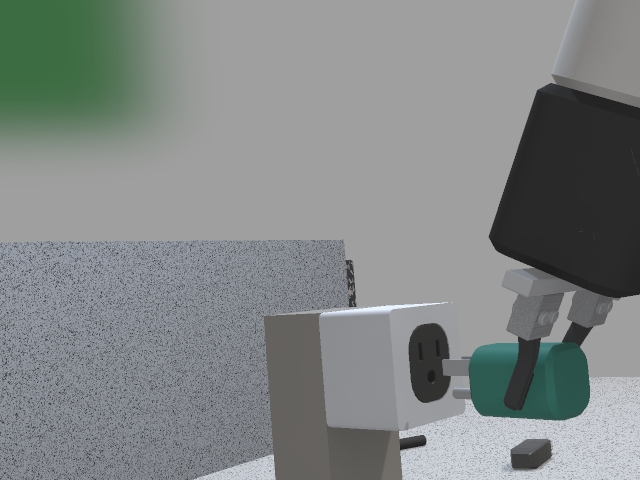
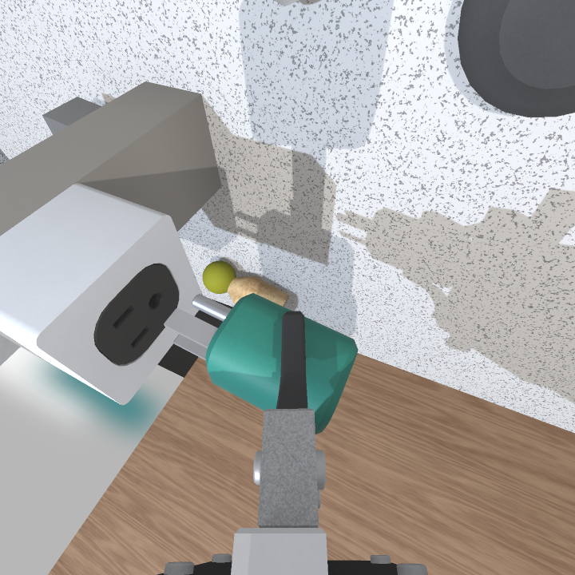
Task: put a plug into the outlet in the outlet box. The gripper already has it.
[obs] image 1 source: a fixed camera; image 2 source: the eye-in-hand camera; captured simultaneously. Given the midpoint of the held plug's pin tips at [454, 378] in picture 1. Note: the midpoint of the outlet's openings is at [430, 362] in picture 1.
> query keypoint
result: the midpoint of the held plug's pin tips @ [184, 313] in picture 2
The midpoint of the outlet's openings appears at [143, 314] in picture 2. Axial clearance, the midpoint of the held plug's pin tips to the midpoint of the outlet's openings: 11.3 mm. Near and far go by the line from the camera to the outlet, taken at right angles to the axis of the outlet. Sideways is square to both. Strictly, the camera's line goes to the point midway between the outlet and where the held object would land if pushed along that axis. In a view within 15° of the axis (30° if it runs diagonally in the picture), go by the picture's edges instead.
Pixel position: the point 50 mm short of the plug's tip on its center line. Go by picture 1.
[562, 380]
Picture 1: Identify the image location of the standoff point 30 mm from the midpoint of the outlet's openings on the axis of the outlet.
[493, 362]
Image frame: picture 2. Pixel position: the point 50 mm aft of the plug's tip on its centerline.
[326, 384]
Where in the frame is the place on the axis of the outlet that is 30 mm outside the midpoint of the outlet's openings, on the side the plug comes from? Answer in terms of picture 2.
[222, 352]
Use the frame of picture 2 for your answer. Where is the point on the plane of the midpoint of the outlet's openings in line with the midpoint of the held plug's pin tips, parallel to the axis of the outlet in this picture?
[157, 301]
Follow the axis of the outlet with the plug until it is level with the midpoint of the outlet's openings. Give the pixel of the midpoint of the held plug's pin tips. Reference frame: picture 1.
[430, 378]
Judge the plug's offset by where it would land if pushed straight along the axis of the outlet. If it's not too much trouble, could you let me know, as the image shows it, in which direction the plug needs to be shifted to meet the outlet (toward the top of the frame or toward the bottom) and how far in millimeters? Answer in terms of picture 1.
Toward the top of the frame, 6.4 mm
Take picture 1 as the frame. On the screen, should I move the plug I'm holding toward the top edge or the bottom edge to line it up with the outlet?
top
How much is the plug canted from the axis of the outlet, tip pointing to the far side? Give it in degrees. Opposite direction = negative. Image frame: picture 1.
5
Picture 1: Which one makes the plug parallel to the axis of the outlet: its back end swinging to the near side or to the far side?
Far side
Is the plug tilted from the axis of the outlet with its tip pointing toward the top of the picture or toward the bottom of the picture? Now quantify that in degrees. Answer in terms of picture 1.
Up, 1°
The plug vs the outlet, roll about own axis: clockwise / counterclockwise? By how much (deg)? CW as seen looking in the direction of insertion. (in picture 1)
0°
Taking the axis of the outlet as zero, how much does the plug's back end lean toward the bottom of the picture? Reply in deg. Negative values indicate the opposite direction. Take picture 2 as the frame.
2
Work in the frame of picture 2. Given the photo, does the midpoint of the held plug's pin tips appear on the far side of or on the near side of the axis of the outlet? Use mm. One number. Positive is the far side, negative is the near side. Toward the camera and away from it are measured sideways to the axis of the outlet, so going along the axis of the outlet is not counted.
2.7
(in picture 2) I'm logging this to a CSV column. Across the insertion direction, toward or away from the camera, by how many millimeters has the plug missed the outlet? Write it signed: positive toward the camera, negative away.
-2.7
